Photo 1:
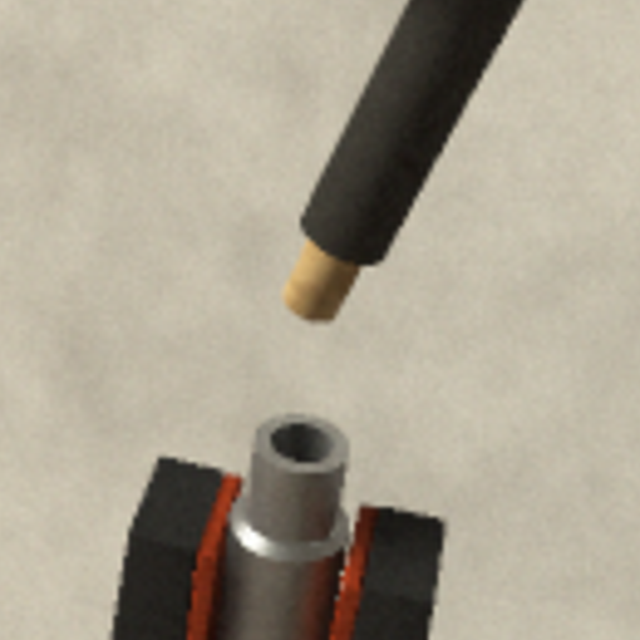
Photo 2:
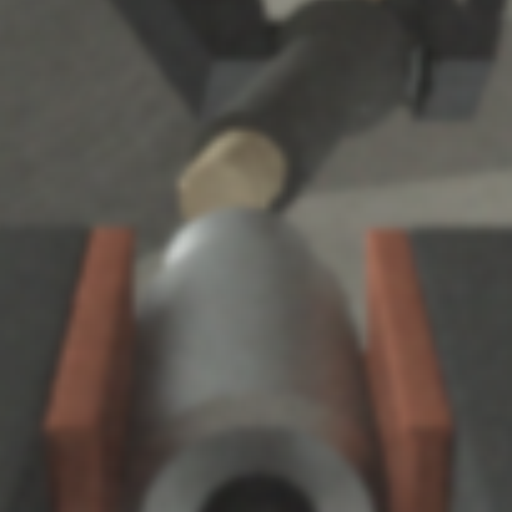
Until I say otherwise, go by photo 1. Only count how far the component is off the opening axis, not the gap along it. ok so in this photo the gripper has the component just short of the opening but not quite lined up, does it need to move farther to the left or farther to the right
farther to the right

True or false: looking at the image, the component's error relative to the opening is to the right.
False

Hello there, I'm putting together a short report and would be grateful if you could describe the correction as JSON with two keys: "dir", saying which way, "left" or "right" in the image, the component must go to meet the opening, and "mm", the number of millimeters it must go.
{"dir": "right", "mm": 1.4}

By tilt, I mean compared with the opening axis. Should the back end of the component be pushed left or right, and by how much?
Left, 15°

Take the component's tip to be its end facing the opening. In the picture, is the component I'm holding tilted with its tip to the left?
Yes
